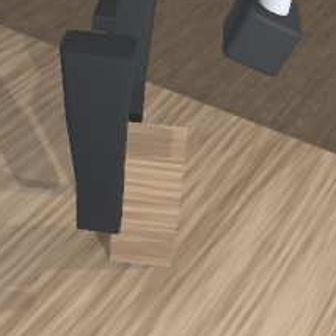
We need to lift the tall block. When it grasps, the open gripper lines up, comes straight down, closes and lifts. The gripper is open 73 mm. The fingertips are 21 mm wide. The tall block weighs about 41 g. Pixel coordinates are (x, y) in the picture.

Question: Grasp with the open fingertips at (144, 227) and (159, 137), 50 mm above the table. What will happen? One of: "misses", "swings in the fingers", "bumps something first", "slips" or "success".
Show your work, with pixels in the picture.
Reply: Way in: clear.
The fingers overlap it by 26 mm from their tips.
Width at the pads: 26 mm
Once gripped, the pads press on it head-on.
Weight: about 41 g
Center of mass: (146, 196), 2 mm horizontally from the middle of where it's gripped
The pads can hold that.
Answer: success
